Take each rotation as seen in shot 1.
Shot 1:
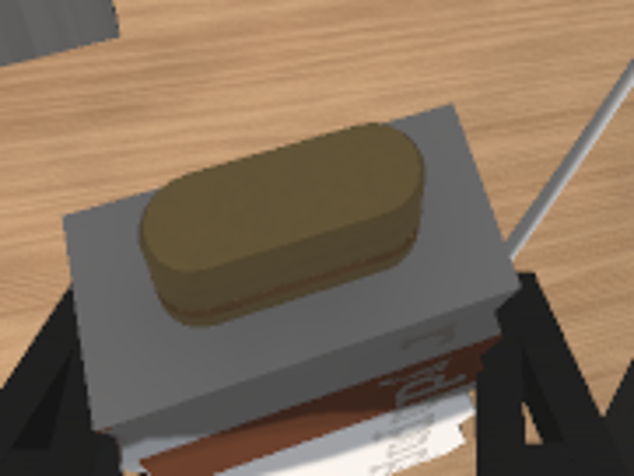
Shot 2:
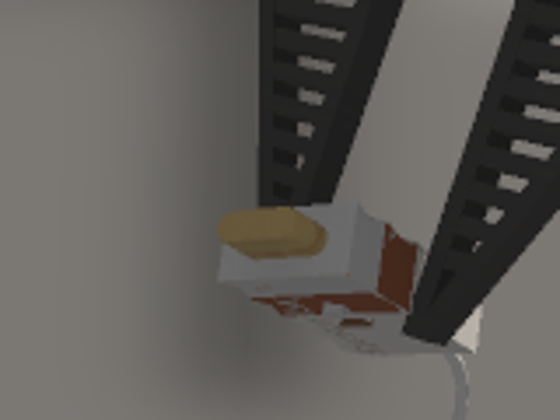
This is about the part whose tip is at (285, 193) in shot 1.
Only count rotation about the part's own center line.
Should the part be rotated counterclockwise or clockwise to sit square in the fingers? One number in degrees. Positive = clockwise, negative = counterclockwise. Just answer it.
+19
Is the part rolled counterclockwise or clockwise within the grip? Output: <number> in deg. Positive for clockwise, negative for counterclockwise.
-19
